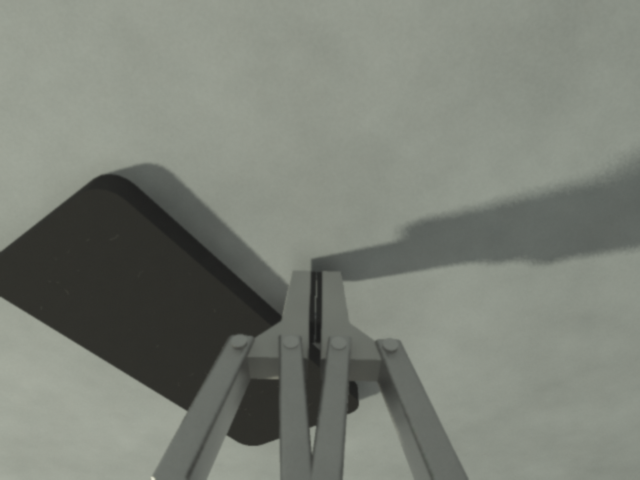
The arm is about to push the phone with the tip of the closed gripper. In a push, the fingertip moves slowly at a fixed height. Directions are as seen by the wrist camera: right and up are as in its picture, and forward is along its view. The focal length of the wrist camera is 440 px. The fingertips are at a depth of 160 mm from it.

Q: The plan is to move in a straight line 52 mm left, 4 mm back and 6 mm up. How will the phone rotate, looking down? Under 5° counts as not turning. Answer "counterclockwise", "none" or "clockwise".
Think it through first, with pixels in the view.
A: The push goes from (316, 281) to (168, 265).
In the view, it goes mostly left.
The center of mass is at (198, 343).
The push's line passes above the center of mass.
Pushing left, above the center of mass, turns it counterclockwise.
Answer: counterclockwise

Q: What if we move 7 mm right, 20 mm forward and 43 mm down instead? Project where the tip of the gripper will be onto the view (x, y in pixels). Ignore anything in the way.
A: (334, 383)
